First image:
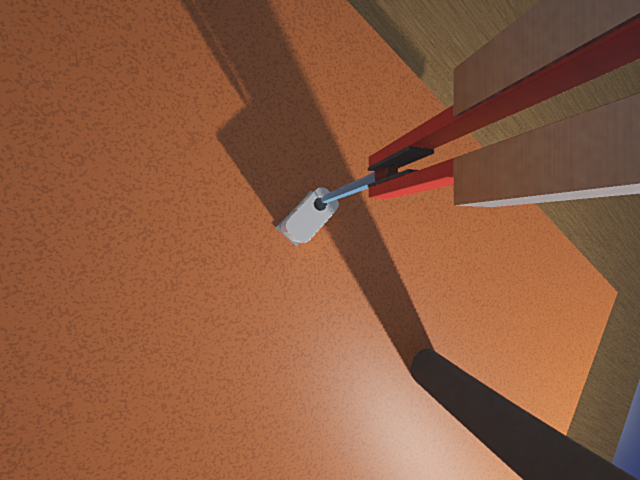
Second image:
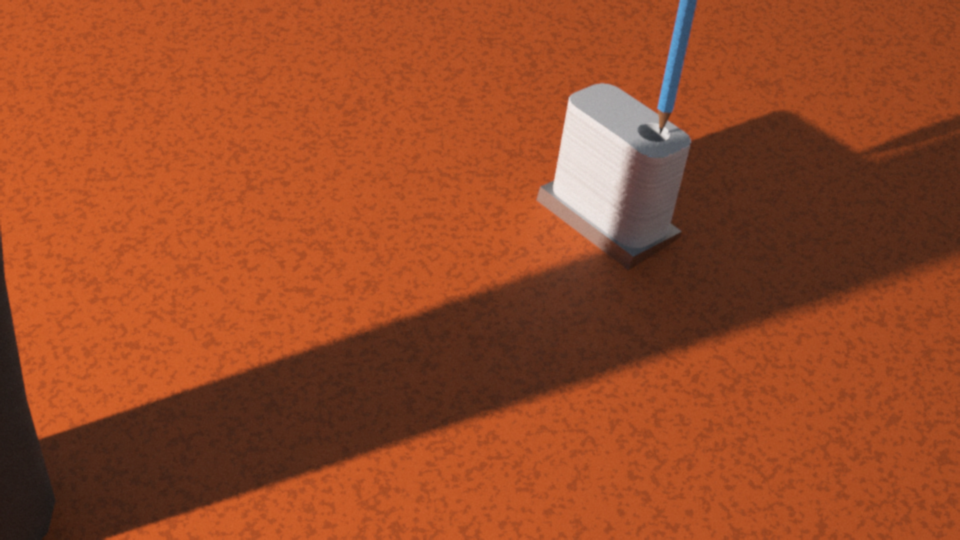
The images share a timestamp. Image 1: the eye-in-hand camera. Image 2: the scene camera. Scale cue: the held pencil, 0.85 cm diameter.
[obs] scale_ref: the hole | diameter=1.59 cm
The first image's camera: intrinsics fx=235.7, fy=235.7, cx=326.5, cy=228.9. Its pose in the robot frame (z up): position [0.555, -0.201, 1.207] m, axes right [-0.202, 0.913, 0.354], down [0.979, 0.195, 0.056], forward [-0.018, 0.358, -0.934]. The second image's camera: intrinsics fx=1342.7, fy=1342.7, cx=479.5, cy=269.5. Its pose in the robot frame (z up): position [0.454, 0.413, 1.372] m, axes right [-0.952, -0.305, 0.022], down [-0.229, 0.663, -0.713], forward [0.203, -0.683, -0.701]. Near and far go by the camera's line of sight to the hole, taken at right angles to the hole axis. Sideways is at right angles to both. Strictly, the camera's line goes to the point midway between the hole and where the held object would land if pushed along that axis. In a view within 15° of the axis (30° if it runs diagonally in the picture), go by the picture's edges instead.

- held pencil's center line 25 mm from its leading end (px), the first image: [327, 198]
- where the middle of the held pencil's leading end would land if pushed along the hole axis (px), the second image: [660, 133]
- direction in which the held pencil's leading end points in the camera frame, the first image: [-0.31, 0.00, 0.95]

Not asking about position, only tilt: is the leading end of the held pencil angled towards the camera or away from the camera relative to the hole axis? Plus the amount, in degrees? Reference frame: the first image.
1° towards
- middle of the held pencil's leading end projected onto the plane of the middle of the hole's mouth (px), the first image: [320, 200]
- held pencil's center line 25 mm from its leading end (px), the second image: [669, 91]

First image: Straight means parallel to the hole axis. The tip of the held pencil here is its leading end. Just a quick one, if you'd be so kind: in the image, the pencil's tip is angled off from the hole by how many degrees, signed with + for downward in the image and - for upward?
-2°

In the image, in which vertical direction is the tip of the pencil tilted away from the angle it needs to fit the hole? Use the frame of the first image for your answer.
Up
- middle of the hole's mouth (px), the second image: [653, 132]
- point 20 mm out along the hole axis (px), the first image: [325, 201]
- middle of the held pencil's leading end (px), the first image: [320, 200]
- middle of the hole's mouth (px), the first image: [320, 203]
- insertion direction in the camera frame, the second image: [-0.11, 0.76, 0.64]
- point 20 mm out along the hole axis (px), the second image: [661, 98]
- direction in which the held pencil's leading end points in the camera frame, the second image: [-0.08, 0.74, 0.67]
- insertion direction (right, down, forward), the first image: [-0.28, 0.02, 0.96]
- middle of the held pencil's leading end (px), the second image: [660, 133]

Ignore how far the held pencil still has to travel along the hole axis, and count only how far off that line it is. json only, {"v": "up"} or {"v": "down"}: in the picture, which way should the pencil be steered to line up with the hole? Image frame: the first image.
{"v": "down"}
